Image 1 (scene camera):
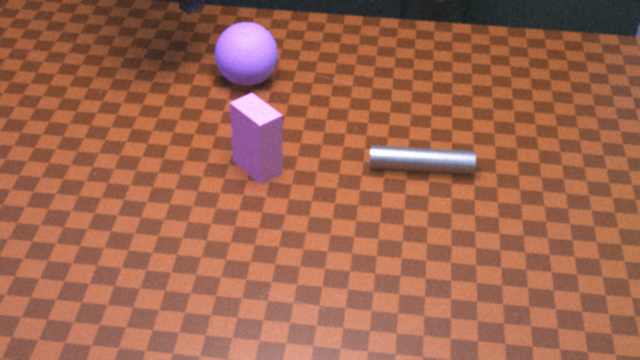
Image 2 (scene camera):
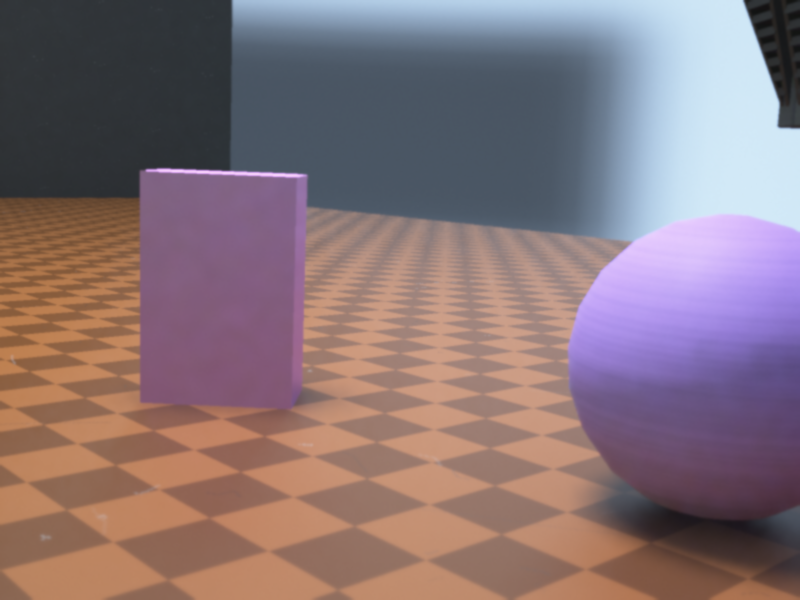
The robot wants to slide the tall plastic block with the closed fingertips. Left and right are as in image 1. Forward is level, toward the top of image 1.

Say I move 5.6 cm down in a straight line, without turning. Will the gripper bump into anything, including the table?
No.
